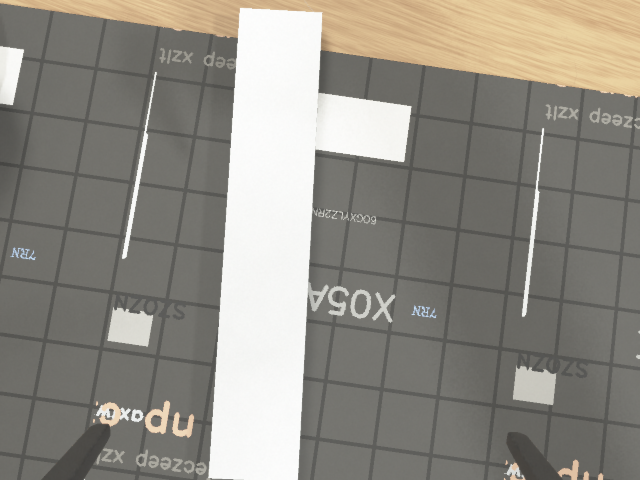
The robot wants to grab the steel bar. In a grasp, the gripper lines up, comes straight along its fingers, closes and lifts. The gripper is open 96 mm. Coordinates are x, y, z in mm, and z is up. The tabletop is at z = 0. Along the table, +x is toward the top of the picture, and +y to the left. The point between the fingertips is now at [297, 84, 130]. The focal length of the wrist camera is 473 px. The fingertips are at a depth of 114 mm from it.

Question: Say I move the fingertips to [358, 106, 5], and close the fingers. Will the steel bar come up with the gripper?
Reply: Yes

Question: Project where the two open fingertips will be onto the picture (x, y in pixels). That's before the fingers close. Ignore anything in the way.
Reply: [175, 228] and [361, 233]

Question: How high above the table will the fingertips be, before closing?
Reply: 5 mm

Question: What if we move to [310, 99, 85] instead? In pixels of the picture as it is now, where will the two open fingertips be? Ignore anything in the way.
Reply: [125, 347] and [409, 353]

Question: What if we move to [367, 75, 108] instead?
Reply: [180, 165] and [500, 174]

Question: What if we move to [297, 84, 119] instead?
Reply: [127, 416] and [490, 424]

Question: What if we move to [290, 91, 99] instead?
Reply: [129, 421] and [442, 428]

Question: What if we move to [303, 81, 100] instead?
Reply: [164, 376] and [477, 383]
